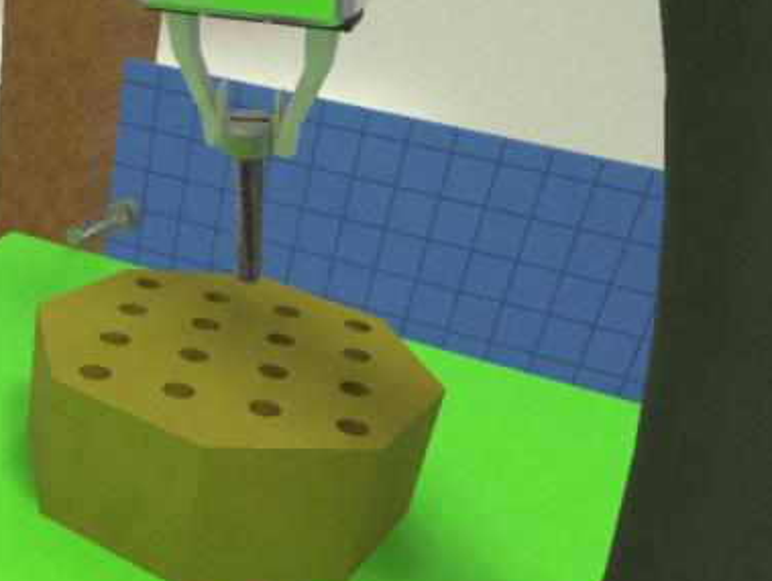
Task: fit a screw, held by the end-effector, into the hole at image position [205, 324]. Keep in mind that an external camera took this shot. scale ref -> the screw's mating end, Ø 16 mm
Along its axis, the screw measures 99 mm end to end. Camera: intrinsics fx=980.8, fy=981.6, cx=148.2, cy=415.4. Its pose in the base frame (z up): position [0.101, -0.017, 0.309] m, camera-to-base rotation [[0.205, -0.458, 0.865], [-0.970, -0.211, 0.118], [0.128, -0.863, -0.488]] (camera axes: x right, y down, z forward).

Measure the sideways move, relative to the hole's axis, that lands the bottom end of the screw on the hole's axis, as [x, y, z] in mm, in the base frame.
[-34.3, 17.3, 0.0]
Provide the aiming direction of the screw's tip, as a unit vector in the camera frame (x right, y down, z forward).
[0.06, 0.75, 0.66]
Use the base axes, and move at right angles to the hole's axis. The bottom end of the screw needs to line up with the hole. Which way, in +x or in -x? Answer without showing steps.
-x
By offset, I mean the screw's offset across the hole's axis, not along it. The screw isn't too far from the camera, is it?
Yes, it is.
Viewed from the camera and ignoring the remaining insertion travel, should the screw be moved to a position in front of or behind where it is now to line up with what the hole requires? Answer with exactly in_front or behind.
in_front
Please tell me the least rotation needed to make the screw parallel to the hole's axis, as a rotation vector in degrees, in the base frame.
[8, 14, 0]
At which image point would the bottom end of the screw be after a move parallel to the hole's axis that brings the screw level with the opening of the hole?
x=242, y=308
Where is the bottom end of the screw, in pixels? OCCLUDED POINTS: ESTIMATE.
x=248, y=277
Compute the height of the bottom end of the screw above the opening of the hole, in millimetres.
20.3 mm
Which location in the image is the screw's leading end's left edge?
x=236, y=276
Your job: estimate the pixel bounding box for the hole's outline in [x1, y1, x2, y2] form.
[191, 318, 220, 330]
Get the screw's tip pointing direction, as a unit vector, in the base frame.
[0.24, -0.14, -0.96]
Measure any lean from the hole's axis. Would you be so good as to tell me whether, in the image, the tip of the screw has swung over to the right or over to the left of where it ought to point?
It has swung 9° over to the right.
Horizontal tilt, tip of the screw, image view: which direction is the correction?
Left
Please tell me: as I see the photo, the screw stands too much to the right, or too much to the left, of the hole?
Too much to the right
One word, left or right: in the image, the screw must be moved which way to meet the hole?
left
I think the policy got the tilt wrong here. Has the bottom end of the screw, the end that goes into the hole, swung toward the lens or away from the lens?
away
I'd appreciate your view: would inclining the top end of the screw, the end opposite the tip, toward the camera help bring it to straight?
No
